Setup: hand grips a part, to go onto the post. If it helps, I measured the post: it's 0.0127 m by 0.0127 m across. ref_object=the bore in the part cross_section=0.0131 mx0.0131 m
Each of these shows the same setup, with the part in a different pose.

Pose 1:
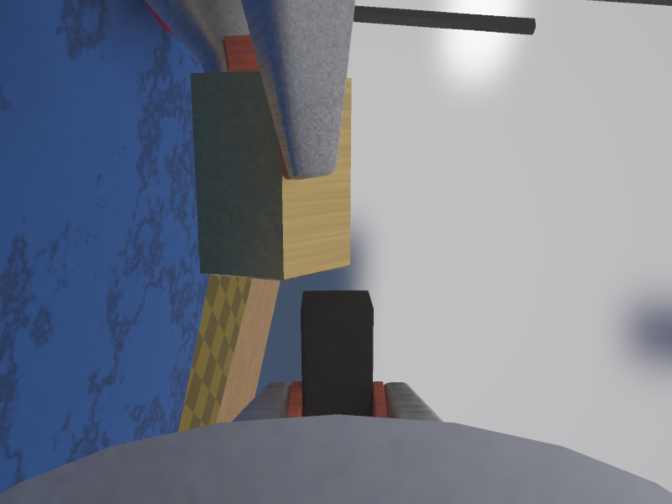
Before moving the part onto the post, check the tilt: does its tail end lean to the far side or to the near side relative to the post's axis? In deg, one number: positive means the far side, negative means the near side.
0
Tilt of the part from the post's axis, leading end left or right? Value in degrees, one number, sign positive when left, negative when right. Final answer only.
0
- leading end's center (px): (272, 261)
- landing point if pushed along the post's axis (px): (273, 308)
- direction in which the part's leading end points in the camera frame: [0.00, 0.98, 0.20]
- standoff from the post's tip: 8.5 mm

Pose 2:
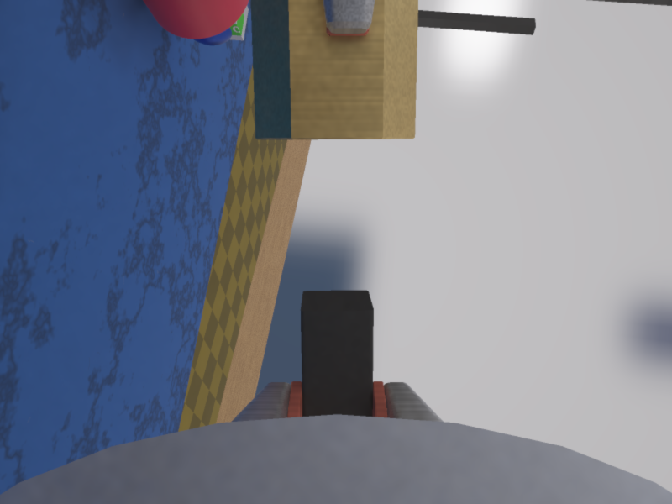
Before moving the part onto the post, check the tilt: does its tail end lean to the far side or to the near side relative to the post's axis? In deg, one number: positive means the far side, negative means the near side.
0
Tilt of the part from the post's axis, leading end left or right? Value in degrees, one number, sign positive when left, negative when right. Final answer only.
0
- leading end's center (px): (335, 139)
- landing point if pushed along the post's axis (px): (336, 300)
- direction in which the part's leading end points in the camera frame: [0.00, 0.98, 0.20]
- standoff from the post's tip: 28.8 mm

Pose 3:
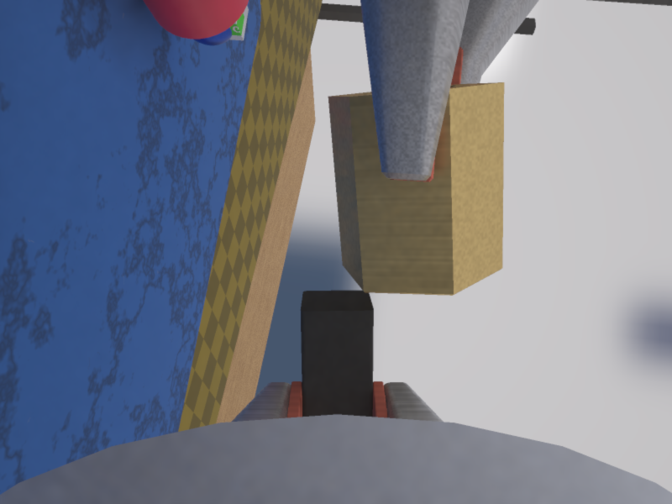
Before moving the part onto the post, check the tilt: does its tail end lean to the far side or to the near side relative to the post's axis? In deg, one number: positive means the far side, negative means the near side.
-6
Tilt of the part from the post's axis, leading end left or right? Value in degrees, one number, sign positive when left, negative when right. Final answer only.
-4
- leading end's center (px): (419, 268)
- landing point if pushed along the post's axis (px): (418, 307)
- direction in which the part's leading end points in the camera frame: [0.08, 0.95, 0.30]
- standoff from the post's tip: 7.0 mm

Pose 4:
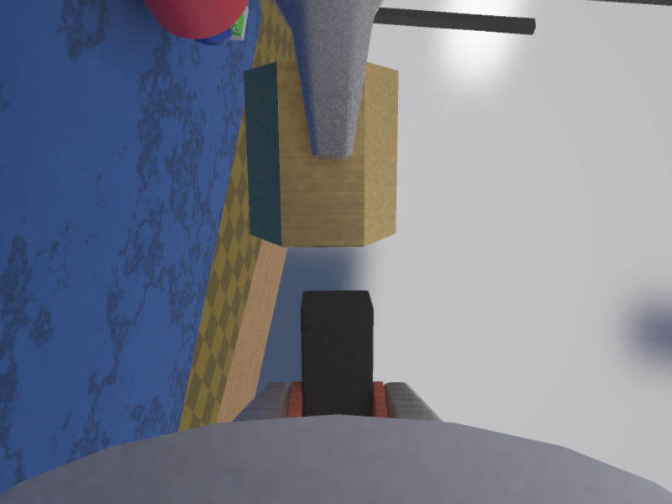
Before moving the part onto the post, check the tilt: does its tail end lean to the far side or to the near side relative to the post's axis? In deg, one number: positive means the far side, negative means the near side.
0
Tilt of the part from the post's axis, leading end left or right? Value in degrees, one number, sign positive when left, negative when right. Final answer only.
0
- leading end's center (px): (323, 234)
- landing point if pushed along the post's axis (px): (323, 292)
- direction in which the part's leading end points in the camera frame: [0.00, 0.98, 0.20]
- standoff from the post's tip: 11.2 mm

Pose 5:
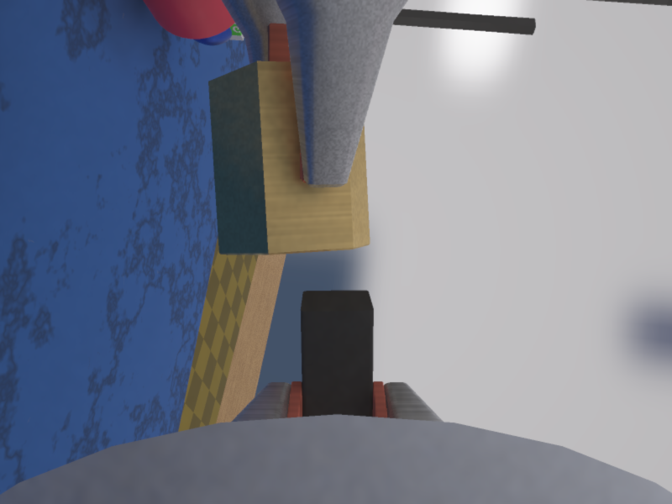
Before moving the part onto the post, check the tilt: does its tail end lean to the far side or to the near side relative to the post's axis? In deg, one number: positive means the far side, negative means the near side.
+9
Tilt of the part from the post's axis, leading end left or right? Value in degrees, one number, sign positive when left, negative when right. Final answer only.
-2
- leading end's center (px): (297, 249)
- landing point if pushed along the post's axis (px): (298, 300)
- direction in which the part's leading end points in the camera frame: [0.05, 1.00, 0.05]
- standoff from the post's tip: 9.5 mm

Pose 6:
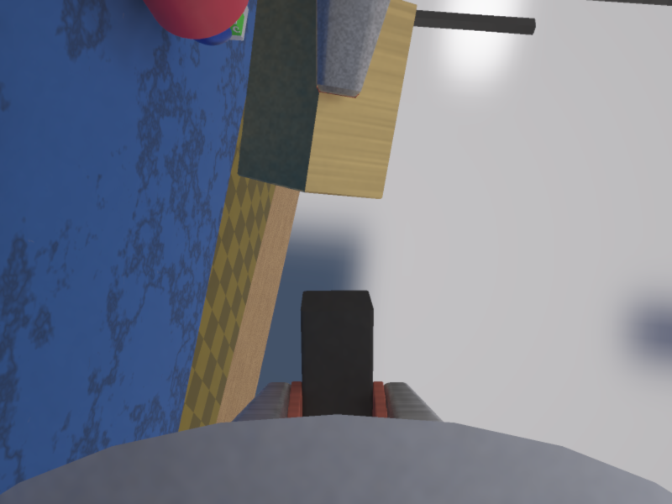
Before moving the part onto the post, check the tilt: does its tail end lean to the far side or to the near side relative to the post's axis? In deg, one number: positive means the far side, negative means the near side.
-2
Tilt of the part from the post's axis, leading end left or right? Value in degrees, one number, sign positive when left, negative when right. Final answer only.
+9
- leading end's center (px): (313, 183)
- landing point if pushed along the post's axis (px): (315, 300)
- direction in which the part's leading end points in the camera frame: [-0.16, 0.96, 0.23]
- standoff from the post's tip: 21.4 mm

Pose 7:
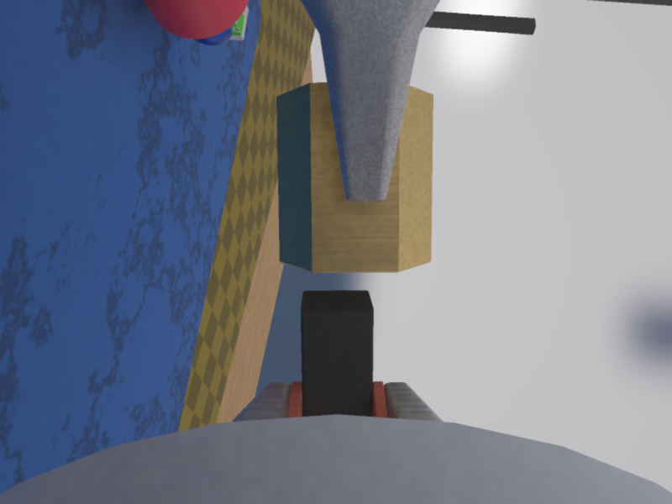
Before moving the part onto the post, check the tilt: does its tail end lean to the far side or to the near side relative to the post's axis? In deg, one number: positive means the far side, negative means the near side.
+5
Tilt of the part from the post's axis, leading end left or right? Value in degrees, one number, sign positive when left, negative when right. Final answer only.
0
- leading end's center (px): (355, 262)
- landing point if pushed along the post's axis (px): (354, 299)
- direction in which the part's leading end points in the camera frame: [0.01, 0.99, 0.11]
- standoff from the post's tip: 6.9 mm

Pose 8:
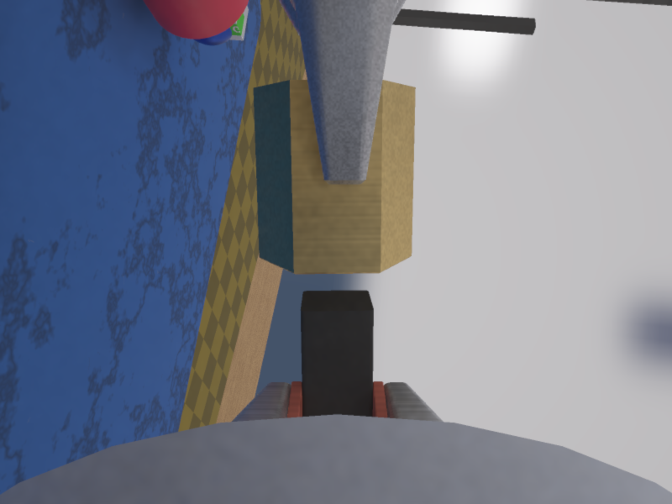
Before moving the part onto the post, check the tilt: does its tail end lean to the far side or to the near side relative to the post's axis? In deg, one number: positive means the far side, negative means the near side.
0
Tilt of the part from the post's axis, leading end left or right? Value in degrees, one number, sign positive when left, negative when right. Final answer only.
0
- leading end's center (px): (335, 258)
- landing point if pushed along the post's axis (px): (335, 300)
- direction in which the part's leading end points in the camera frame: [0.01, 0.98, 0.20]
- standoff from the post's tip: 7.9 mm
